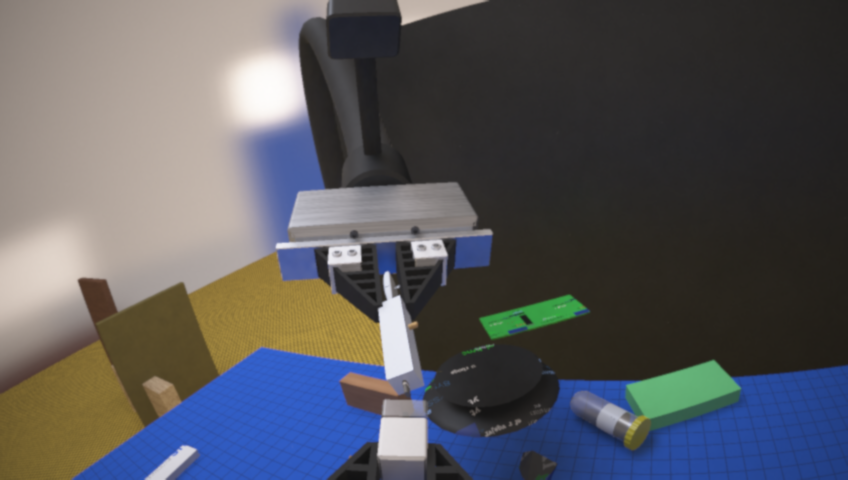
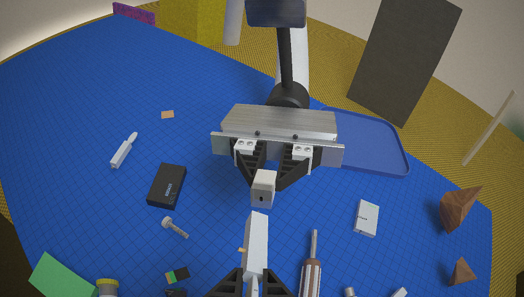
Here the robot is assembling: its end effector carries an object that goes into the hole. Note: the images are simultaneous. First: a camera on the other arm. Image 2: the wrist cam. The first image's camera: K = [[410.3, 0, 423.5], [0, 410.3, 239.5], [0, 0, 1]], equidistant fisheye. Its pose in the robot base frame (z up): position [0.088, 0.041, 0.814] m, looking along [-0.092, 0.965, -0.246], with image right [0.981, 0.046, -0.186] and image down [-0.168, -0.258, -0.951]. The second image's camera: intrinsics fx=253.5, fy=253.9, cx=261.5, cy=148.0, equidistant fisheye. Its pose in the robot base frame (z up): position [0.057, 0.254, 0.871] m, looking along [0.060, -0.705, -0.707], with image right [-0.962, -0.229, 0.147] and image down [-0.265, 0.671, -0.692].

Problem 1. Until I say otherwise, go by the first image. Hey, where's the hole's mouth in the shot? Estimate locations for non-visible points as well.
(405, 415)
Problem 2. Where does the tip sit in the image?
(407, 394)
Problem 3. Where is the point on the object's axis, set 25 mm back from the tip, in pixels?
(400, 348)
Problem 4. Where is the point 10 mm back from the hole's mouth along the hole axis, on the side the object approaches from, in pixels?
(406, 395)
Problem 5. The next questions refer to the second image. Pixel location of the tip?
(257, 212)
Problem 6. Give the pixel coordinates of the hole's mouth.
(261, 199)
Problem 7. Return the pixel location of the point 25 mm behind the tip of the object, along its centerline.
(255, 240)
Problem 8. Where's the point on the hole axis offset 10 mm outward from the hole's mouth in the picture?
(258, 209)
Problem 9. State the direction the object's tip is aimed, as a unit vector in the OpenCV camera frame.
[0.03, -0.47, 0.88]
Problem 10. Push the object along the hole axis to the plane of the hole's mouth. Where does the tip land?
(260, 200)
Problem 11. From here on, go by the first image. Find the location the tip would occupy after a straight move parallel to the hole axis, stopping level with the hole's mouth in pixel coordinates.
(406, 418)
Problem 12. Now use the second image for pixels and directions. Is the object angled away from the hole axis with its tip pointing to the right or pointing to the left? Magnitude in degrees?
8° left
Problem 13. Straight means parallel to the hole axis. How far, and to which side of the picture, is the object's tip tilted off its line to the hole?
8° to the left
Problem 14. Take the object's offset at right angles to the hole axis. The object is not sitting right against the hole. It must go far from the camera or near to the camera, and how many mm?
Near to the camera, by 1.7 mm.
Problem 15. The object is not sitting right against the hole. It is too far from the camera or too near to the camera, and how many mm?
Too far from the camera, by 1.7 mm.
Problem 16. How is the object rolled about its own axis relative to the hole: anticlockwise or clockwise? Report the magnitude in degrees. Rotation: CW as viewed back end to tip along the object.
Hard to tell from this view: somewhere between 44° clockwise and 13° clockwise. A closer look or another angle would help.
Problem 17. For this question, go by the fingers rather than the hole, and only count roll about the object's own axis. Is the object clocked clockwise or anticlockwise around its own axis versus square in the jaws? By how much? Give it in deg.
Can't tell exactly from this view: probably between 48° clockwise and 17° clockwise. I'd look again from closer, or from another side.
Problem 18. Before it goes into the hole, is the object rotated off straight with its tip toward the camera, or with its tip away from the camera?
It's rotated with its tip away from the camera.
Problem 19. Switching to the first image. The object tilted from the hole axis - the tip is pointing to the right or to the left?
right
